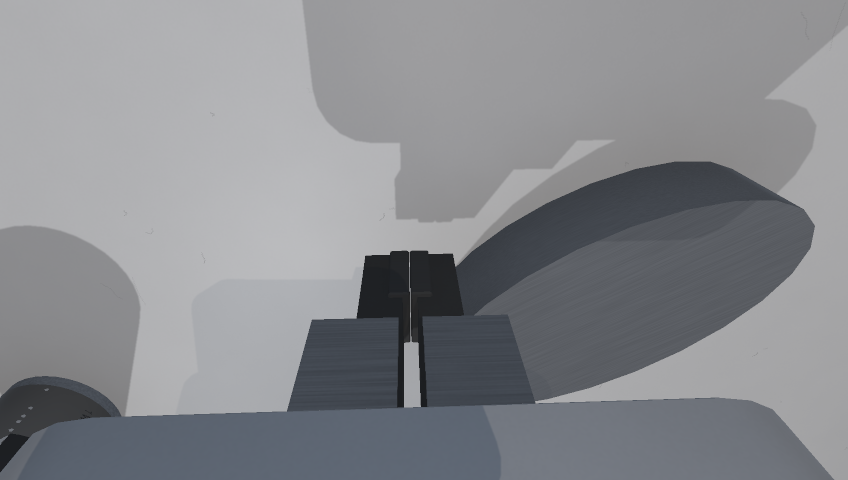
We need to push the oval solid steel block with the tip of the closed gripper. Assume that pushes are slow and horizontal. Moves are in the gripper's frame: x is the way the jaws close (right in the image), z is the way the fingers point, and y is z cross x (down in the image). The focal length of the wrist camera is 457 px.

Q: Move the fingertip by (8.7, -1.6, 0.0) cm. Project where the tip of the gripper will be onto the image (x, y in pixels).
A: (668, 228)

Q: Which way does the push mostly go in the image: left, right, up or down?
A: right

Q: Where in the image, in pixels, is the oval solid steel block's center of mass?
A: (590, 286)

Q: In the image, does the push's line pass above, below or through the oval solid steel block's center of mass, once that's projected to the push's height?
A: Above it

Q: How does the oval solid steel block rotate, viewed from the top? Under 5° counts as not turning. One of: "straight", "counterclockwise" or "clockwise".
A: clockwise
